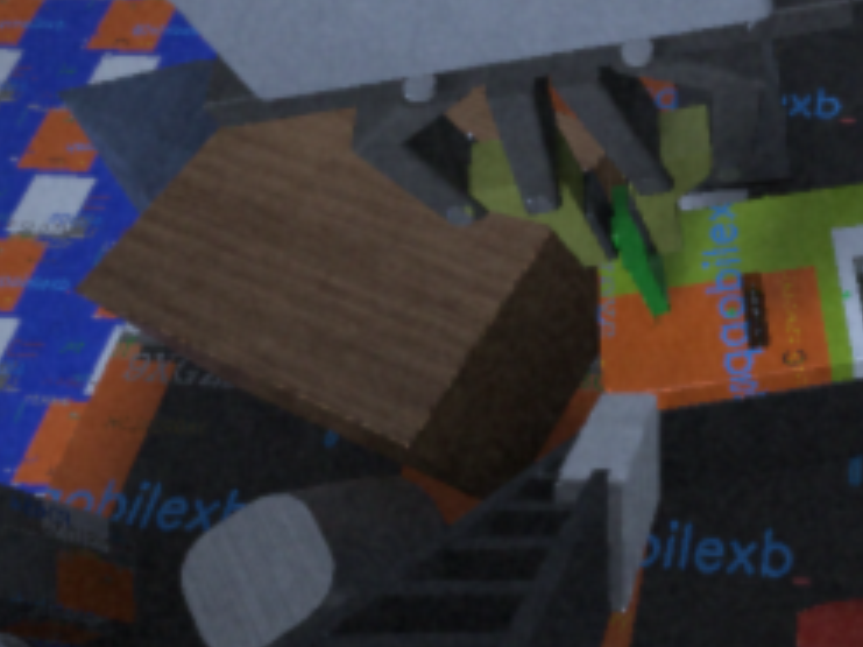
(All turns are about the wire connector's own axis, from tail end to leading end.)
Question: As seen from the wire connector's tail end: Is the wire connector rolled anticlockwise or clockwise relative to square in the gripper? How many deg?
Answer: anticlockwise, 5 deg

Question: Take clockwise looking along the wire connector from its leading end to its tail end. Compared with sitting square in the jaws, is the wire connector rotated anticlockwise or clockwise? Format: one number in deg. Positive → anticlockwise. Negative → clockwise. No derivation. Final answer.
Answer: -5
